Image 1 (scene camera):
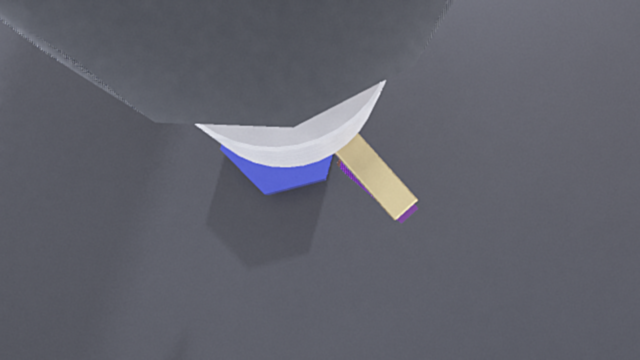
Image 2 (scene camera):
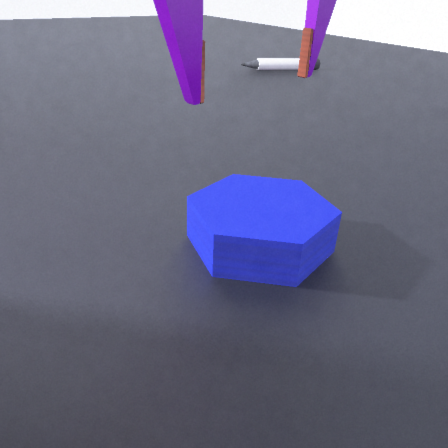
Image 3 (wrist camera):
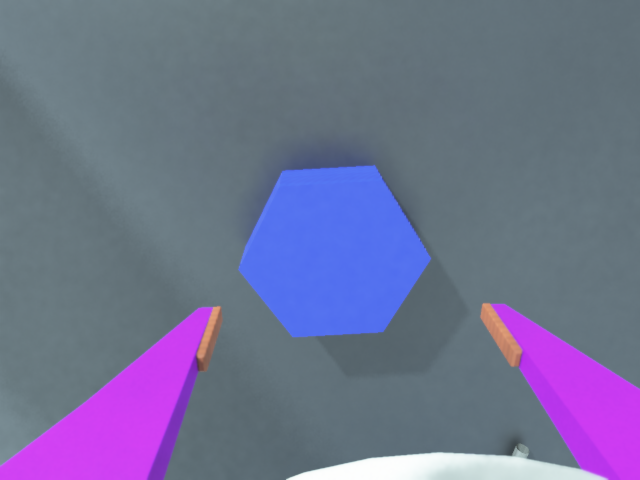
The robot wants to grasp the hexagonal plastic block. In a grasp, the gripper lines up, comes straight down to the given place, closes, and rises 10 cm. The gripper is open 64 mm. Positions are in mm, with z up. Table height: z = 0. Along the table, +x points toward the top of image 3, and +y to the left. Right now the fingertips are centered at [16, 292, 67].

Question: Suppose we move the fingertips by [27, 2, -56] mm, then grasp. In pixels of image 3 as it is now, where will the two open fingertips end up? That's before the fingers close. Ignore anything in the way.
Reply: [237, 153] and [428, 152]

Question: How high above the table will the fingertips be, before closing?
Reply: 10 mm

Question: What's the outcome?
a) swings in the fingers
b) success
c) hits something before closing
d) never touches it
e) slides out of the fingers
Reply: d

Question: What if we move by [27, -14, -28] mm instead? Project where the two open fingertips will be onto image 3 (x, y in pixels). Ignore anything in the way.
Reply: [281, 177] and [508, 175]

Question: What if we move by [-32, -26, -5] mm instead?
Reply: [326, 400] and [550, 396]

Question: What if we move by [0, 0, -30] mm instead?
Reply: [239, 260] and [447, 258]

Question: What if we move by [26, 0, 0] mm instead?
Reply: [212, 212] and [495, 209]

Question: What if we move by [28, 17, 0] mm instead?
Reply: [135, 204] and [422, 201]

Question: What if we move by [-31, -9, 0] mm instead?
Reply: [263, 411] and [497, 407]

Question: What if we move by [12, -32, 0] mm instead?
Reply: [355, 269] and [621, 266]

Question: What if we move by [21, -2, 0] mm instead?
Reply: [225, 232] and [503, 229]
